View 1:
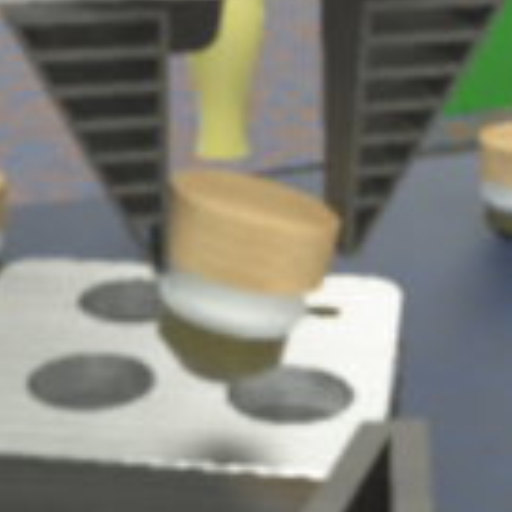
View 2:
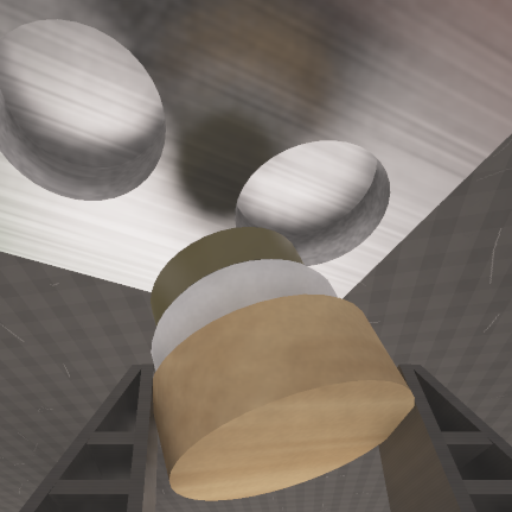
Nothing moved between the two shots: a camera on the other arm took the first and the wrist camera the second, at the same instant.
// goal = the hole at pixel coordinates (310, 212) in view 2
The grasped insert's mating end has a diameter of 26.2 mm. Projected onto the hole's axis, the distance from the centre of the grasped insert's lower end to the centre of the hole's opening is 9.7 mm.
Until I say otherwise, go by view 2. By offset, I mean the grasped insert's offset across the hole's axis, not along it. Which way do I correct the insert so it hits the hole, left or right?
right

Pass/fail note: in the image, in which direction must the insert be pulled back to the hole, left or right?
Right

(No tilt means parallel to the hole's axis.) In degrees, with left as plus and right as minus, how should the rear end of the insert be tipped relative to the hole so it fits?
+14.2°

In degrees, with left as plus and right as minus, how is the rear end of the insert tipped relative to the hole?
-14.2°
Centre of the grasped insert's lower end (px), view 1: [213, 368]
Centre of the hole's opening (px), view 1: [290, 393]
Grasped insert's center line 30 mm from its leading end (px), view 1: [249, 228]
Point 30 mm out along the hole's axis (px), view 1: [292, 259]
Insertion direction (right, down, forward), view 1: [-0.02, 0.89, 0.46]
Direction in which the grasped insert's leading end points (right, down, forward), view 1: [-0.26, 0.89, 0.38]
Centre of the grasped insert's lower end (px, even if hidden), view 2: [216, 265]
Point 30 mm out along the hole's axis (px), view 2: [340, 347]
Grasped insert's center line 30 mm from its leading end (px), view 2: [275, 412]
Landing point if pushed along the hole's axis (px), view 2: [214, 228]
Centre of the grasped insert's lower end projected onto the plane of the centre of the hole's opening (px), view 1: [214, 411]
